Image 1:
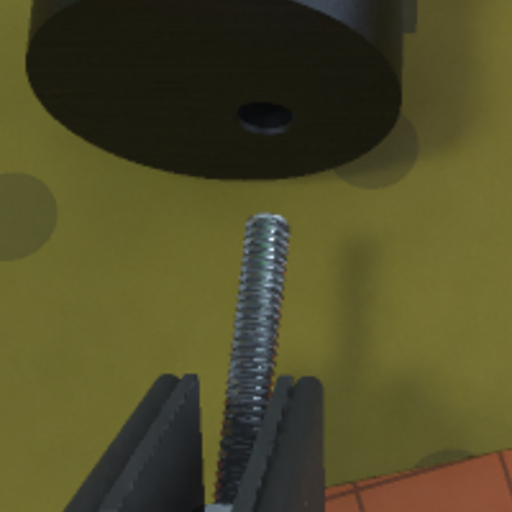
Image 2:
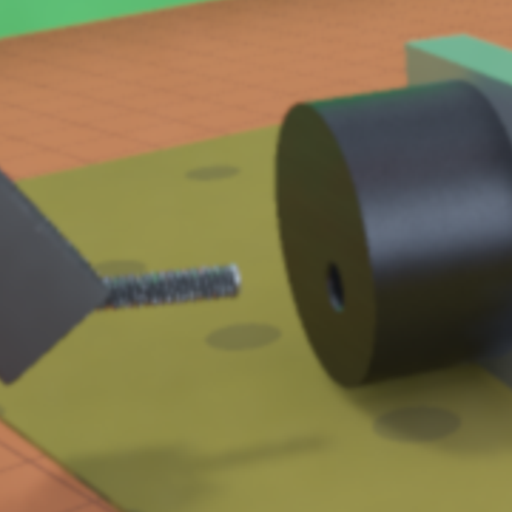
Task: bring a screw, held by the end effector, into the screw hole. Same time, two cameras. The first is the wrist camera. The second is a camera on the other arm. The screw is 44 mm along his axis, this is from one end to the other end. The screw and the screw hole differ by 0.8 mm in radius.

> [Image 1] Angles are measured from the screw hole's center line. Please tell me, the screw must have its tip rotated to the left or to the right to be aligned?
To the left.

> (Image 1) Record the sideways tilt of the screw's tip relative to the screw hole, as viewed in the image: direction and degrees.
Right, 3.7°

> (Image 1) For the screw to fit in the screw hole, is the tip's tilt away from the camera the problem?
Yes

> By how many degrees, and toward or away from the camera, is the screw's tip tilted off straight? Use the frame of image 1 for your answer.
3.4 degrees, away from the camera.

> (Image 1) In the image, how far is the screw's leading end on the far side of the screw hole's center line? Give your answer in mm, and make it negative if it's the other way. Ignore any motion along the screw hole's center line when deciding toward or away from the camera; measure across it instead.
-4.8

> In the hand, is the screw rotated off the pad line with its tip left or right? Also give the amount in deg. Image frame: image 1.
Right, 3.2°
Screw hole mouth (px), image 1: [265, 118]
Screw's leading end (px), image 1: [269, 223]
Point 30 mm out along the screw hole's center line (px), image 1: [255, 324]
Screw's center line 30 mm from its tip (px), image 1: [242, 444]
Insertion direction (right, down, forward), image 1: [0.02, -0.97, 0.24]
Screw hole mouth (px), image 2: [335, 285]
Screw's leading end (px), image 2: [236, 281]
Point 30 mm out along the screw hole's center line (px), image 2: [163, 318]
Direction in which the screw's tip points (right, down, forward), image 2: [0.95, -0.14, 0.29]
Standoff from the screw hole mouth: 17.6 mm
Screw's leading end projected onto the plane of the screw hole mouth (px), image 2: [336, 262]
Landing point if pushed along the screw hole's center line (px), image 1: [274, 101]

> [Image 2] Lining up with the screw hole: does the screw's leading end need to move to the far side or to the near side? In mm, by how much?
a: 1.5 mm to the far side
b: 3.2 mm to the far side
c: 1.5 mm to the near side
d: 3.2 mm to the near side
b

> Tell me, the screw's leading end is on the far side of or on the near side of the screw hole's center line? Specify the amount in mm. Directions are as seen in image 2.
Near side, 3.2 mm
